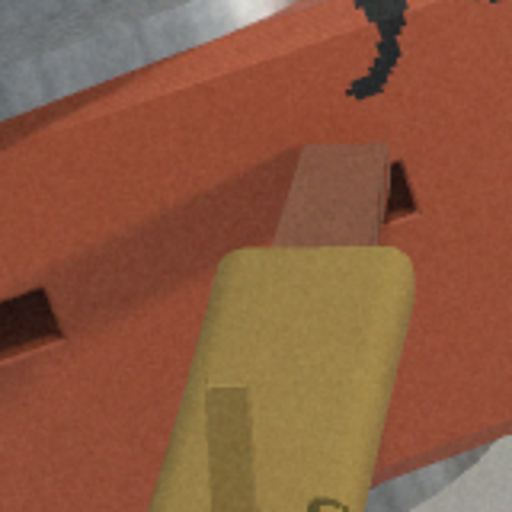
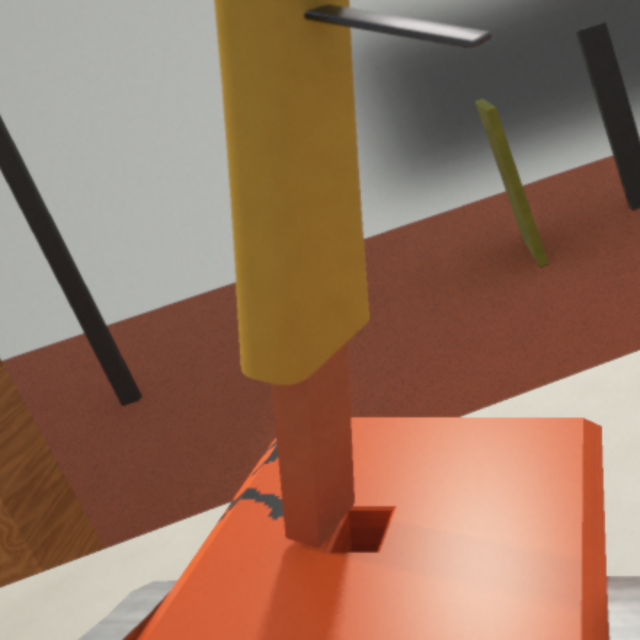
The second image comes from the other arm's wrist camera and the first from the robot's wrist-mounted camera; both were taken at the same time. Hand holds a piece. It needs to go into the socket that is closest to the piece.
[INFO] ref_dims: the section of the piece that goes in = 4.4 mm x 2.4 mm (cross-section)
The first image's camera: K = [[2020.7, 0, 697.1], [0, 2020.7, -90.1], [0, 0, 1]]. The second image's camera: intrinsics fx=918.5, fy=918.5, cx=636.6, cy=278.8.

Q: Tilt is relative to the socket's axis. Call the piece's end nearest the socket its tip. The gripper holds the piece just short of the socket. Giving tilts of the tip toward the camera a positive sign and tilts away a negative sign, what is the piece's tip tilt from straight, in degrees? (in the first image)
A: +6°
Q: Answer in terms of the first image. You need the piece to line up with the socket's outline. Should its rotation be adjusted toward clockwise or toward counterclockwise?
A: It should be adjusted toward counterclockwise.
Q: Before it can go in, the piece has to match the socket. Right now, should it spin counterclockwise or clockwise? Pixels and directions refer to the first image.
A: counterclockwise
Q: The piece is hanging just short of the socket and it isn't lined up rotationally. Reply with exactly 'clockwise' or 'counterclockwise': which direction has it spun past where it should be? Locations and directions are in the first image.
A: clockwise
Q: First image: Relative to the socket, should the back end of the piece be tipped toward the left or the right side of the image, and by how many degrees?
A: Toward the right side, 9 degrees
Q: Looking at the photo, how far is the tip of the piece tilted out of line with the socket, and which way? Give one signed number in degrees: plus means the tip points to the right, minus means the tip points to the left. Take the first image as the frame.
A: 9°
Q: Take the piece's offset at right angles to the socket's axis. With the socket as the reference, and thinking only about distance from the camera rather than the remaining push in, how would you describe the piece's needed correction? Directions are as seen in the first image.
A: Further from the camera
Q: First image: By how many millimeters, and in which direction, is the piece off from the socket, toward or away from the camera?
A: 3 mm toward the camera
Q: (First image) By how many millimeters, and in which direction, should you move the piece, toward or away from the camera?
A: 3 mm away from the camera
